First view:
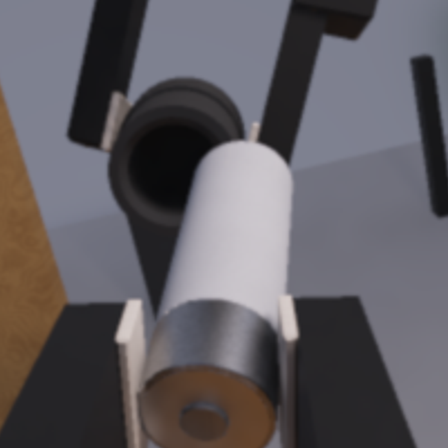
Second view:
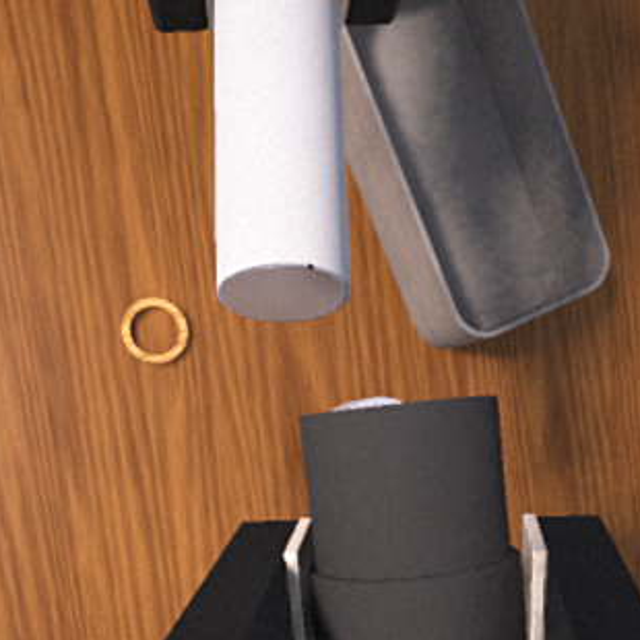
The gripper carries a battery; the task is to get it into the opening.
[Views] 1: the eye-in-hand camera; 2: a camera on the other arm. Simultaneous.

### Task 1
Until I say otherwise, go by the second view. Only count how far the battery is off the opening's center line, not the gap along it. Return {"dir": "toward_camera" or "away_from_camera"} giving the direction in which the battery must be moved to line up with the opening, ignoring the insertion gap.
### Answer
{"dir": "away_from_camera"}
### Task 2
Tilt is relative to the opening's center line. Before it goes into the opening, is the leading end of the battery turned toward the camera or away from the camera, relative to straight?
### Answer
toward
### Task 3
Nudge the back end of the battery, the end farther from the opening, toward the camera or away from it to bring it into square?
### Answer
Toward the camera
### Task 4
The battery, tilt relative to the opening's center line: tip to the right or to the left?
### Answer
Left
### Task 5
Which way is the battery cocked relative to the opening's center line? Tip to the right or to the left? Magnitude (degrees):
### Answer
Left, 4°
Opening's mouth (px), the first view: (173, 172)
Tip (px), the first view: (242, 185)
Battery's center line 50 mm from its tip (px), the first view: (218, 332)
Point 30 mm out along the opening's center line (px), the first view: (163, 206)
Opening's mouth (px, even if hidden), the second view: (397, 406)
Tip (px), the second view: (284, 296)
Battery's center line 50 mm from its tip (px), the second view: (277, 19)
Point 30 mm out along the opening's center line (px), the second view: (378, 218)
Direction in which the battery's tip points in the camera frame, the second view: [0.04, 0.98, -0.18]
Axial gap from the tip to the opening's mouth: 19 mm
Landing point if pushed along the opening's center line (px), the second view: (297, 416)
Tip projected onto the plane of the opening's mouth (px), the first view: (242, 165)
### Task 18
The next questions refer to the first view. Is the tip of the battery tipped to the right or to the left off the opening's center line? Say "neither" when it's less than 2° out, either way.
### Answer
Right
